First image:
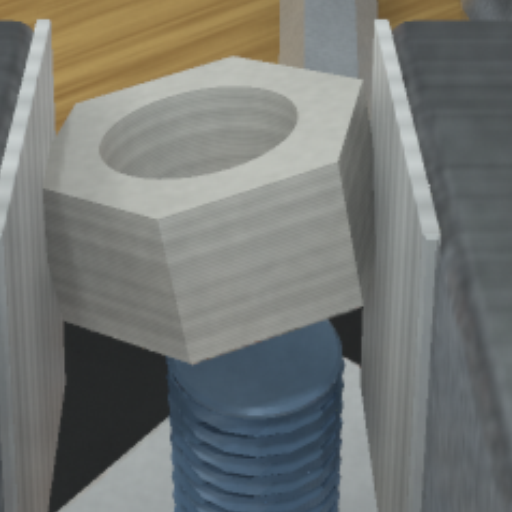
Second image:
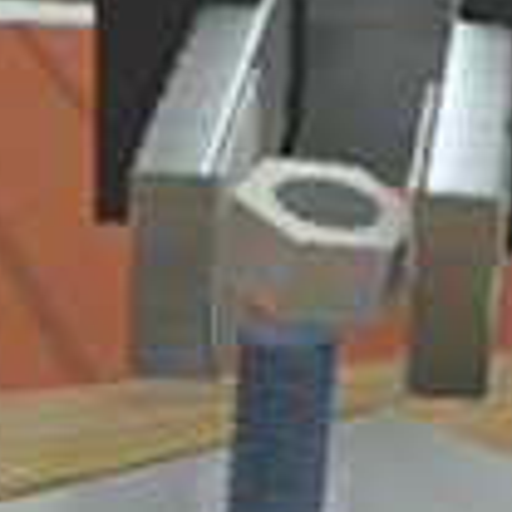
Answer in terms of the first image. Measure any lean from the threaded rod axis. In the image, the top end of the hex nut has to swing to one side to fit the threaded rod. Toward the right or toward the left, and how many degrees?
Toward the right, 9.5°
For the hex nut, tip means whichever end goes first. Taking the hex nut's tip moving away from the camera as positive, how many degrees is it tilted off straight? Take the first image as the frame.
-12.3°
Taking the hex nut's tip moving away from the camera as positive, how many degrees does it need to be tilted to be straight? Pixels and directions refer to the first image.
12.3°
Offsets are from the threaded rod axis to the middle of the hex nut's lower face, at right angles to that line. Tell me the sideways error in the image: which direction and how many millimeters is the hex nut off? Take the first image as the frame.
Left, 1.4 mm
